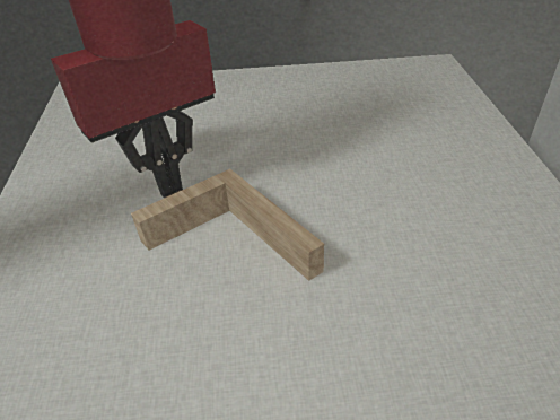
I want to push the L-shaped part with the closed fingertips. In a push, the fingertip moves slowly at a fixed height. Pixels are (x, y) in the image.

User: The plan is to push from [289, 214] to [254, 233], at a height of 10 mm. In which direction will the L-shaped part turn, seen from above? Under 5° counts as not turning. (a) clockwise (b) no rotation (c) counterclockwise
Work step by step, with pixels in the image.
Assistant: In the image, it goes mostly left.
The center of mass is at [233, 217]. Projected to the push's height, it's at [234, 222].
The push's line passes below the center of mass.
Pushing left, below the center of mass, turns it clockwise.
Answer: a
